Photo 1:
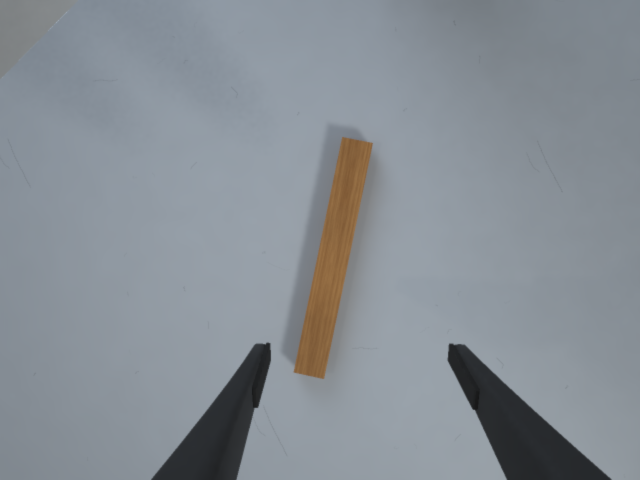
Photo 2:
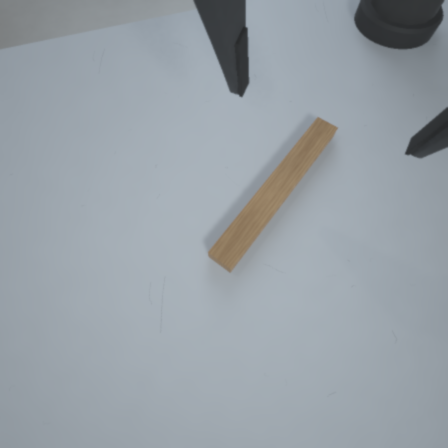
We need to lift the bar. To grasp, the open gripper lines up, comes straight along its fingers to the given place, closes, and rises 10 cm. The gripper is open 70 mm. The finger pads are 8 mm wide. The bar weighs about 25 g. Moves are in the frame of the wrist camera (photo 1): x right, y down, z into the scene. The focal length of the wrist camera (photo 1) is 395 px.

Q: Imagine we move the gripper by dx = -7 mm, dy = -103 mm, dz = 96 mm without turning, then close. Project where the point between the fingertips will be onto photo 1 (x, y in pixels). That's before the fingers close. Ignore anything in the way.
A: (333, 148)

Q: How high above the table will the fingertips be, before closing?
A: 25 mm

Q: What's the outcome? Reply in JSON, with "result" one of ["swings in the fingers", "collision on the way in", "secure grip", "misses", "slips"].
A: {"result": "misses"}

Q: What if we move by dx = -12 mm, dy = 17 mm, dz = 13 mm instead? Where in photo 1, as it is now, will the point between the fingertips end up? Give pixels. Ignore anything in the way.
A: (328, 382)

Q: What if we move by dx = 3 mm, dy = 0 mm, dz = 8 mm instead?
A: (363, 345)

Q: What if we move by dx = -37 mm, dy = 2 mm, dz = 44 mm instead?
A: (277, 331)

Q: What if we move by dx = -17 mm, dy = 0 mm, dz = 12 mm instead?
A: (315, 343)
